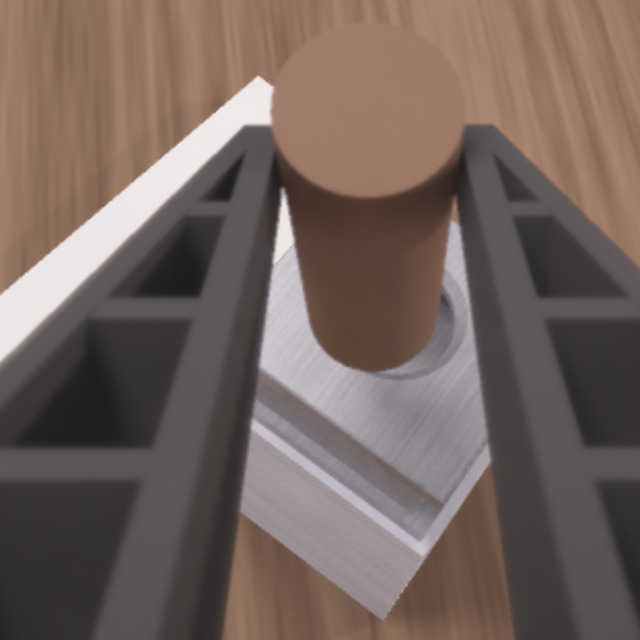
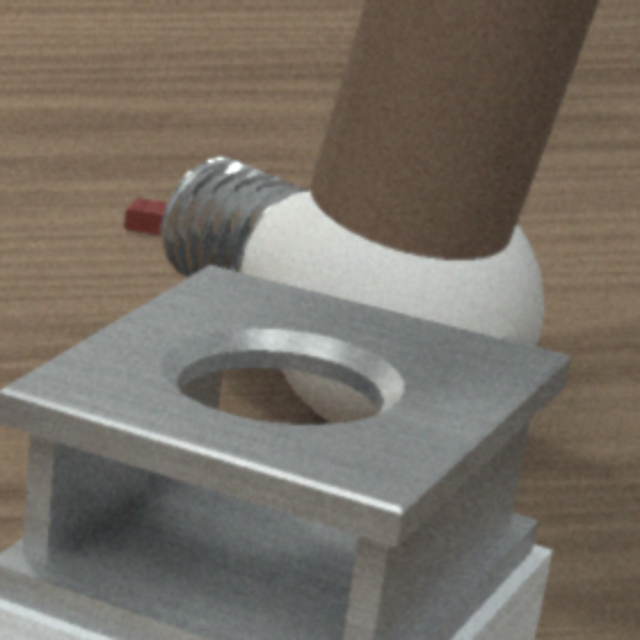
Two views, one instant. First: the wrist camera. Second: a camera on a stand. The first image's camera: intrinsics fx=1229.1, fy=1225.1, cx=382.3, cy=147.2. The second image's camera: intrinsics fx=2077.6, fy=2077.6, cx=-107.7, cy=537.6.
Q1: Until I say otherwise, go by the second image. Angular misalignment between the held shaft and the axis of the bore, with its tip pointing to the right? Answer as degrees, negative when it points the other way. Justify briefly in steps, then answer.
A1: Tip at [410, 210]
20 mm back along its center line: [475, 15]
If it were straight, that would be at [441, 4]
The difference has a component of 34.9 px to the right
At about 11.12 px/mm, that's 34.9 / 11.12 = 3.1 mm
Its rear end leans asin(3.1 / 20) = 9° that way, so its tip points to the left
Answer: -9

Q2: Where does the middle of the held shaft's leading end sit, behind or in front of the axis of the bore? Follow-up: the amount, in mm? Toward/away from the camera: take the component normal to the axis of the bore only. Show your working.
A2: The second image: tip at [410, 210], bore at [281, 374]
The first image: tip at [373, 308], bore at [395, 311]
Let g be the gap along the axis, d the offset away from the second image's camera, and s the offset to the right in the second image
s ≈ 10.3 mm
In the second image it looks 17.1 mm out along the axis: 0.92 g + 0.39 d - 0.01 s = 17.1
In the first image it looks -3.4 mm across the axis (right is positive): 1.0 d + 0.05 s = -3.4
Solving: g = 20.4 mm, d = -3.9 mm
Answer: in front, 3.9 mm

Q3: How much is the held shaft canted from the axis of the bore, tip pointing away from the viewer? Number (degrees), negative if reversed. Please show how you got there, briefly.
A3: If it were straight, the held shaft would be seen about 72° from end-on
It's seen about 67° from end-on
Its rear end leans 72 - 67 = 5° toward the viewer, so its tip points away from the viewer
Answer: 5

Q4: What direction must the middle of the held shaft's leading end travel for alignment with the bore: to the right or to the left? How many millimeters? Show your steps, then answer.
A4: Tip at [410, 210], bore at [281, 374]
Gap along the axis ≈ 20.4 mm
Pushed straight in, it lands at [381, 401]
Its miss has a component of 101.9 px to the right
Scale that way ≈ 9.86 px/mm
Offset = 101.9 / 9.86 = 10.3 mm
Answer: left, 10.3 mm
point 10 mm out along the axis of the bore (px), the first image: [403, 285]
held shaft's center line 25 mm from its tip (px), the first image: [371, 252]
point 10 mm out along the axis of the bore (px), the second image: [293, 284]
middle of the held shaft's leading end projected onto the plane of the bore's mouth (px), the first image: [358, 359]
